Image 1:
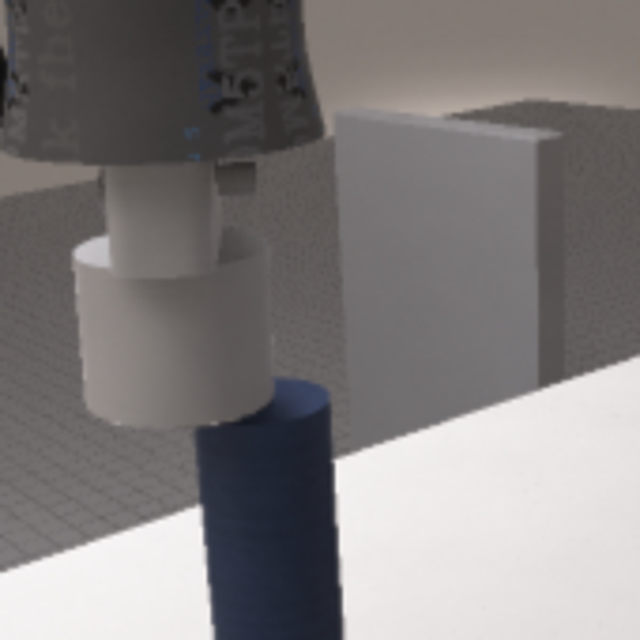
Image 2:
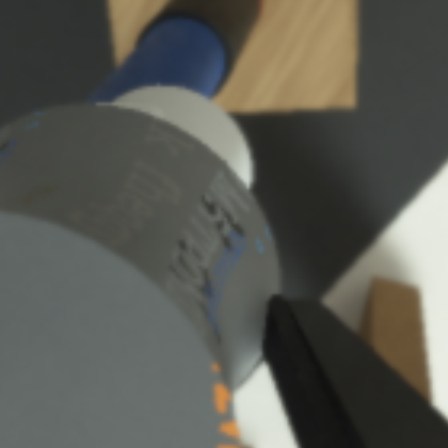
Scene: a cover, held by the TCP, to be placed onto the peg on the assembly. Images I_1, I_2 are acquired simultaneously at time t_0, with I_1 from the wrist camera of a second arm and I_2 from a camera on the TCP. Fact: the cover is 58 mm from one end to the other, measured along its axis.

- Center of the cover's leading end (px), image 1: x=180, y=397
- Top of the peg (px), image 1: x=260, y=400
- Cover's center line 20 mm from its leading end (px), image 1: x=170, y=233
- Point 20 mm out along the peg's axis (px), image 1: x=247, y=237
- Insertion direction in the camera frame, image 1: [0.06, 0.94, 0.32]
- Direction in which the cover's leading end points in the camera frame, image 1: [0.03, 0.95, 0.31]
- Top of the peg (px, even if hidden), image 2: x=103, y=172
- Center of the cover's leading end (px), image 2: x=167, y=165
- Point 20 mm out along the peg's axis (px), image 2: x=61, y=231
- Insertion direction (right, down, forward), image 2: [0.29, -0.28, 0.91]
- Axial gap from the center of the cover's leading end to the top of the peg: 1.4 mm
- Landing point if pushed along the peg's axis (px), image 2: x=169, y=161
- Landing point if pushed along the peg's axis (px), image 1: x=181, y=408
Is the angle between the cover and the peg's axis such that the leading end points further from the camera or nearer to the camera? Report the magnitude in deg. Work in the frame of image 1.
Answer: 0°
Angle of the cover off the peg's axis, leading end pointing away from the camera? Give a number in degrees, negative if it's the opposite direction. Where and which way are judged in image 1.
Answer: 0
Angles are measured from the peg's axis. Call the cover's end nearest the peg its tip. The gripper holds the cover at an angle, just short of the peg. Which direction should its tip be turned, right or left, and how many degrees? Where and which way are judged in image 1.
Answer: Right, 2 degrees
